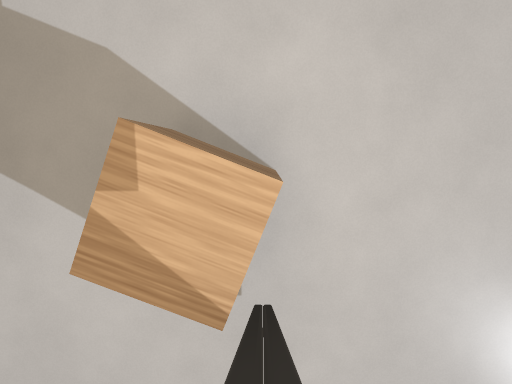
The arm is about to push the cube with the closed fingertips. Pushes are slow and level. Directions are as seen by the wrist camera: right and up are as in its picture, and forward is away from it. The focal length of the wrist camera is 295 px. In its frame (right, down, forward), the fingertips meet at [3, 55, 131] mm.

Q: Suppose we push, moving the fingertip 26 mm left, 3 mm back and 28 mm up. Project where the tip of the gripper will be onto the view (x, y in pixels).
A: [202, 254]

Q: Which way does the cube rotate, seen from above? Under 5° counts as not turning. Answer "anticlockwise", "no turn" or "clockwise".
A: clockwise

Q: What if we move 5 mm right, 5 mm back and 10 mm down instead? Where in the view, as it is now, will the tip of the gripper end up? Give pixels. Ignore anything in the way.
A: [275, 343]

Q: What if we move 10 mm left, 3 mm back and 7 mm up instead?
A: [239, 302]

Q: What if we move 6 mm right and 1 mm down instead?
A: [275, 316]
